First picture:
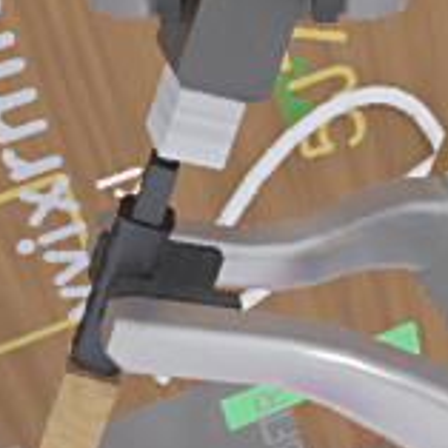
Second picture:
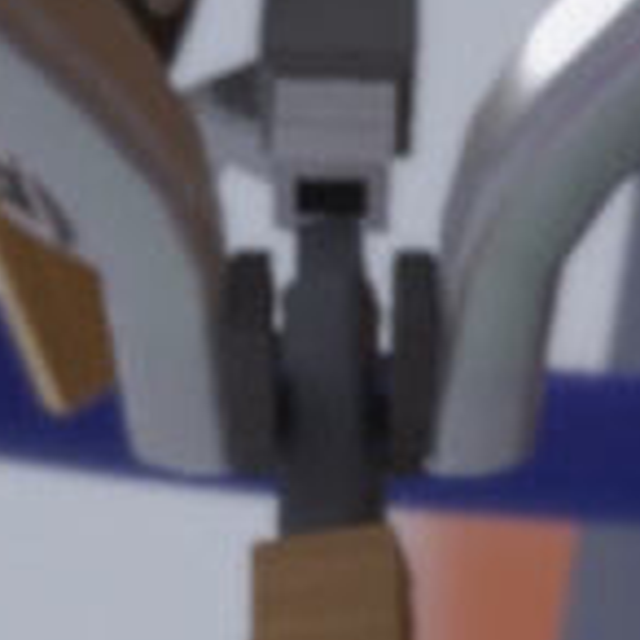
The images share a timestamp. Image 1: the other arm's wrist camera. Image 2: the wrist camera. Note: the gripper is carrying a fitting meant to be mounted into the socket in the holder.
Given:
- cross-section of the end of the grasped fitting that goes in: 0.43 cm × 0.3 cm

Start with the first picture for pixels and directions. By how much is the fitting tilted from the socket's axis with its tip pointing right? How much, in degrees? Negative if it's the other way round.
0.6
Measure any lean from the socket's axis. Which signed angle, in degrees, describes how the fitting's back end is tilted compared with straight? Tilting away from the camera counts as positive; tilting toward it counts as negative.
+3.1°
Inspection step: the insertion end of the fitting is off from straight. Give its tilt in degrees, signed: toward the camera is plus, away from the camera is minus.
3.1°
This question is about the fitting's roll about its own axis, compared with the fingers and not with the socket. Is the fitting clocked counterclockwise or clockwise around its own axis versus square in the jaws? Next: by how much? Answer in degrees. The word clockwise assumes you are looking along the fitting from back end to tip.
Counterclockwise, 13.2°
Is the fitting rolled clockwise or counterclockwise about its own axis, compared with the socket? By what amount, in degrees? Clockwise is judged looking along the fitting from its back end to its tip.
Counterclockwise, 13.2°
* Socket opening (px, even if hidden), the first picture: x=183, y=146
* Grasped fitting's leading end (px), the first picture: x=165, y=160
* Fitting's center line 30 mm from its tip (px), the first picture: x=84, y=390
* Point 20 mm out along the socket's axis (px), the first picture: x=126, y=311
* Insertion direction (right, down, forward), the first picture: [0.32, -0.90, -0.29]
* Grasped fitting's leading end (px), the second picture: x=330, y=233
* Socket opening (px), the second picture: x=331, y=197
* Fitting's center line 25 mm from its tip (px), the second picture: x=333, y=556
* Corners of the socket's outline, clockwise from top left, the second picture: x=293, y=176, x=369, y=178, x=367, y=218, x=294, y=216
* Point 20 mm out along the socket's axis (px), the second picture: x=315, y=446
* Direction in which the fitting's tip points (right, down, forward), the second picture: [-0.01, -0.85, 0.52]
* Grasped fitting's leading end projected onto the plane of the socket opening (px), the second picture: x=331, y=212
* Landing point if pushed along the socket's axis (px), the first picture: x=171, y=143
